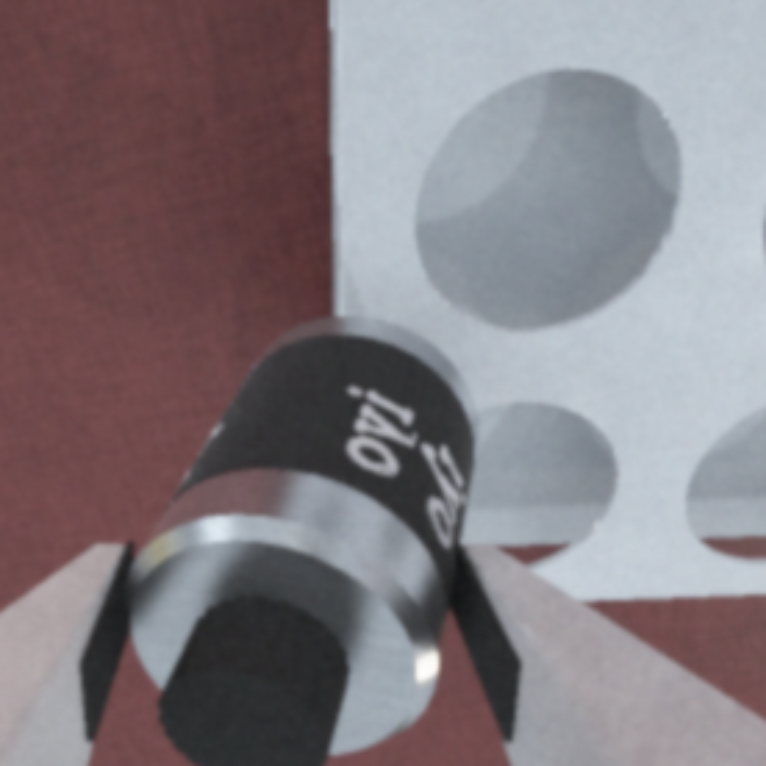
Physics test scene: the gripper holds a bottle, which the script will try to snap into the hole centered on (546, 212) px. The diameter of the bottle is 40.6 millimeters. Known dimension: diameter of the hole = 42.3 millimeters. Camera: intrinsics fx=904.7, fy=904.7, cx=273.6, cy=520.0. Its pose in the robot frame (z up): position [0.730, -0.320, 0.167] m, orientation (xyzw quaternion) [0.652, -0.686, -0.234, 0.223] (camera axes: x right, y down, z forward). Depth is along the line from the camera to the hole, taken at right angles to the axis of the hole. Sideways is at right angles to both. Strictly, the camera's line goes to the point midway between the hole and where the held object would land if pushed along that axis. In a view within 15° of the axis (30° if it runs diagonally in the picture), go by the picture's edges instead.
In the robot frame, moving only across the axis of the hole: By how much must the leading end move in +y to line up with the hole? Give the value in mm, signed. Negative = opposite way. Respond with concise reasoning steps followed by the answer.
Move right ≈ 39.6 mm, along [0.36, -0.93, 0.00]
Move away from the camera ≈ -16.8 mm, along [-0.93, -0.36, 0.00]
y: 39.6 × -0.93 + -16.8 × -0.36 = -30.8 mm
Answer: -30.8
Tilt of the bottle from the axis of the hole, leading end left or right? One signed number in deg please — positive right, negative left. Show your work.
Leading end at (358, 421)
50 mm back along its center line: (284, 618)
If it were straight, that would be at (388, 627)
The difference has a component of 92.2 px left
At about 7.6 px/mm, that's 92.2 / 7.6 = 12.1 mm
Its rear end leans asin(12.1 / 50) = 14° that way, so its leading end points right
Answer: 14
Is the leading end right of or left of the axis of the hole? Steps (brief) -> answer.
Leading end at (358, 421), hole at (546, 212)
Gap along the axis ≈ 12.5 mm
Pushed straight in, it lands at (353, 385)
Its miss has a component of 238.6 px left
Scale that way ≈ 6.03 px/mm
Offset = 238.6 / 6.03 = 39.6 mm
Answer: left
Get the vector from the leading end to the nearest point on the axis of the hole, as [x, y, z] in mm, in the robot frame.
[29.9, -30.9, 0.0]
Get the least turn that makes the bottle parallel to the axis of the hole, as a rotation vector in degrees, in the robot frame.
[15, -1, 0]
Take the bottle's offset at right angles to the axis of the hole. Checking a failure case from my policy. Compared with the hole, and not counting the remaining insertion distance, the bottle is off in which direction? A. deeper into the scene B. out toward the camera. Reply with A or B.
A
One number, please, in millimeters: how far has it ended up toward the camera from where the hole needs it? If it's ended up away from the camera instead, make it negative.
-16.8 mm
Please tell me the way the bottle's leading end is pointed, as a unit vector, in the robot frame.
[-0.01, -0.26, -0.96]
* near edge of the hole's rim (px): (512, 82)
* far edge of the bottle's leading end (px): (392, 506)
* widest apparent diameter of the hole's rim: 289 px
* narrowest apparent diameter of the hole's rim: 240 px
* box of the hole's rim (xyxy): [415, 69, 682, 332]
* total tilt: 15°
